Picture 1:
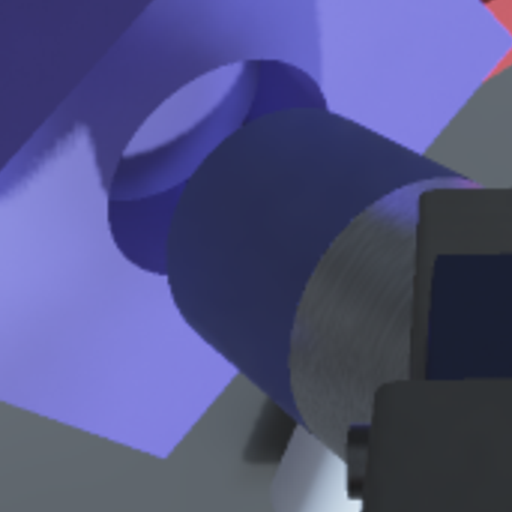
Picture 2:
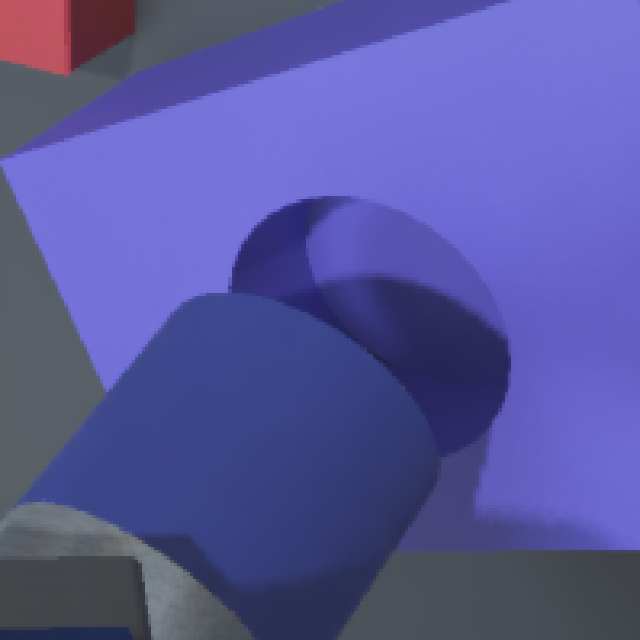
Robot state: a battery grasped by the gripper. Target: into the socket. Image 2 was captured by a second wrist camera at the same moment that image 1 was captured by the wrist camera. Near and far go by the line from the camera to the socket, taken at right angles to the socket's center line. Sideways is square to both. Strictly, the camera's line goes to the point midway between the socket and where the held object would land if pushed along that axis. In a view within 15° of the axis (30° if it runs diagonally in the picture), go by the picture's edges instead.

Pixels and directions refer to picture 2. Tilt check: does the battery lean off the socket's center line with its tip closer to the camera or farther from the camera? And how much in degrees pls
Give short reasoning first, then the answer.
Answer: If it were straight, the battery would be seen about 44° from end-on
It's seen about 59° from end-on
Its back end leans 59 - 44 = 15° farther from the camera, so its tip points closer to the camera
Answer: Closer, 15 degrees
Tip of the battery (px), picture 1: (283,230)
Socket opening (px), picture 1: (224,169)
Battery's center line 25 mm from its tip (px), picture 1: (391,302)
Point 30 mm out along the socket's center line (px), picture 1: (350,300)
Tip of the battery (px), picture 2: (296,403)
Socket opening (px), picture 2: (361,333)
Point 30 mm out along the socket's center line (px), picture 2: (225,472)
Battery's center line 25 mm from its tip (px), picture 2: (170,576)
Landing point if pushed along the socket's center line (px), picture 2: (361,337)
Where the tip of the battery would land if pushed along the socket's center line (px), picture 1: (223,168)
